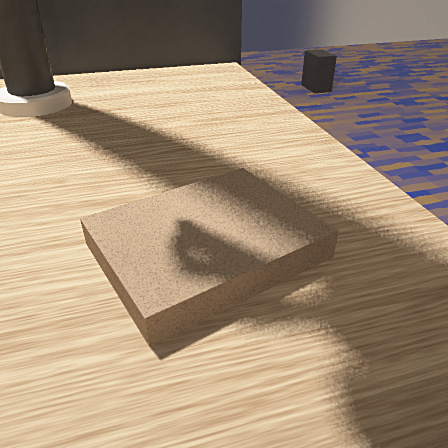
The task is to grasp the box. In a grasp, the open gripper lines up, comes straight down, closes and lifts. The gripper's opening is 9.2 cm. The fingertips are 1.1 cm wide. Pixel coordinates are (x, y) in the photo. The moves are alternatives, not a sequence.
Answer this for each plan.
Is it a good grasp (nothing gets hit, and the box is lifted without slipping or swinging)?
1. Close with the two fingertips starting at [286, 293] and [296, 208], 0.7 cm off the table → No.
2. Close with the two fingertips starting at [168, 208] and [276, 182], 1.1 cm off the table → No.
